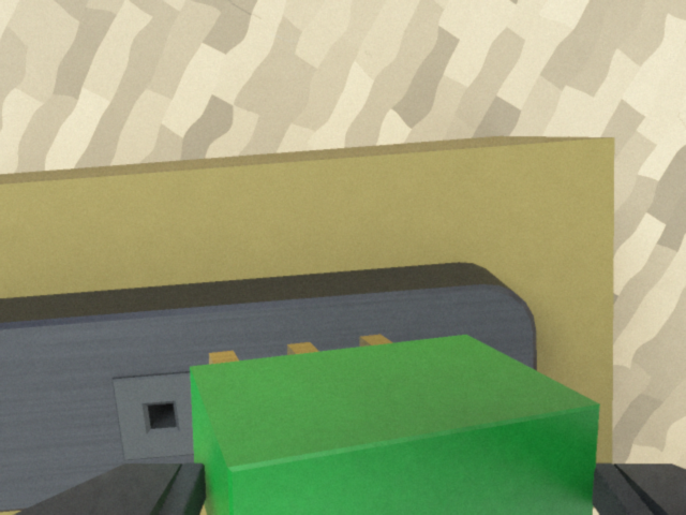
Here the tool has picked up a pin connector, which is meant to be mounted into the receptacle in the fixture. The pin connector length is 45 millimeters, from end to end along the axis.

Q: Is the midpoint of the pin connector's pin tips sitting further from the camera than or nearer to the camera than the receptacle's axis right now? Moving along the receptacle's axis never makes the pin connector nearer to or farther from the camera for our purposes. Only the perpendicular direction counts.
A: nearer
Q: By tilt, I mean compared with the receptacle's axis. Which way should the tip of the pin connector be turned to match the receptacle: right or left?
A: Right
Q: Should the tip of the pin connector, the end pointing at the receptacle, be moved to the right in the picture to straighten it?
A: Yes
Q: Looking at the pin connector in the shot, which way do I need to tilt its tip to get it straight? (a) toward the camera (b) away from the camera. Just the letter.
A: a
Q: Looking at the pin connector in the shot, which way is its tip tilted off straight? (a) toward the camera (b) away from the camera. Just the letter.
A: b
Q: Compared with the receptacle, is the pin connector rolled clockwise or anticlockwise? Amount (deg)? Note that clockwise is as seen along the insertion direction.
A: 4° clockwise
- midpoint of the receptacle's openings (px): [224, 412]
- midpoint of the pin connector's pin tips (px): [298, 354]
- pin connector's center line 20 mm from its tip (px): [342, 401]
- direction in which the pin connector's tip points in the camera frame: [-0.34, -0.16, 0.93]
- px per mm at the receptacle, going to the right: 5.3
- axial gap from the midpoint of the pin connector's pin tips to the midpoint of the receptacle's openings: 1.83 cm
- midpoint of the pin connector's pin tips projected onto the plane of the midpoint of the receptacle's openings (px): [302, 320]
